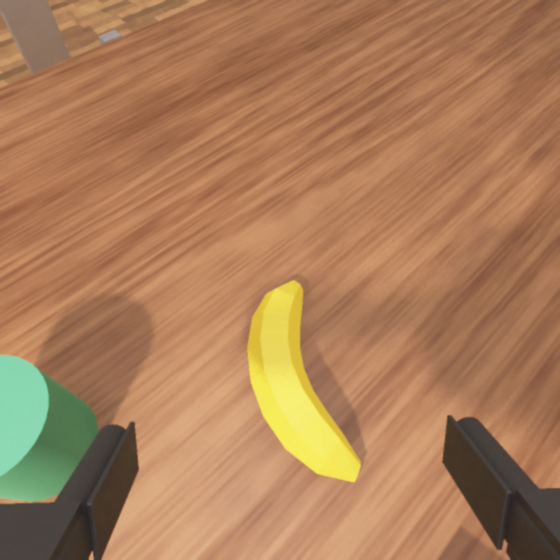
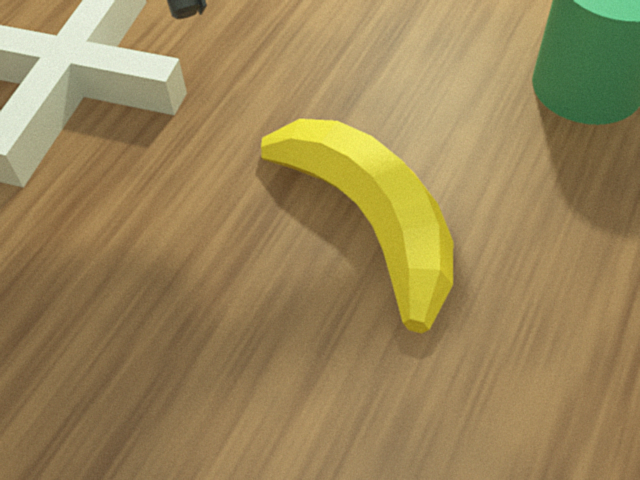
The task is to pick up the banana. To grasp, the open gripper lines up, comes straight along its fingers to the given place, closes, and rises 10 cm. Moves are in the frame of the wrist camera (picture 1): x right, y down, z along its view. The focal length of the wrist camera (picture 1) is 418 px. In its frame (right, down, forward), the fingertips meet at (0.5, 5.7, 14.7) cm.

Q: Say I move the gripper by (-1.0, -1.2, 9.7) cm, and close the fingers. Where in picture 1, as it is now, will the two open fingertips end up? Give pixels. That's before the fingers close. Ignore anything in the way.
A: (177, 359) and (363, 356)

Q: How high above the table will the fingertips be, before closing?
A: 1.3 cm

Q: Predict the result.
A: It's held firmly, and lifts cleanly.
